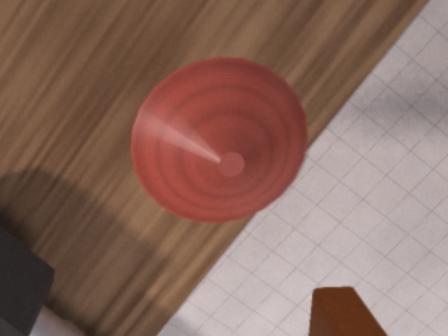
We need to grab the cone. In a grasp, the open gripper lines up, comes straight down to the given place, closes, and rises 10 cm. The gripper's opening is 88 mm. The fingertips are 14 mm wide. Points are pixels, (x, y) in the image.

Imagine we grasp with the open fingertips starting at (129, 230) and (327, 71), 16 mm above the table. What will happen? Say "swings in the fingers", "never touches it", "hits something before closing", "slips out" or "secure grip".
slips out
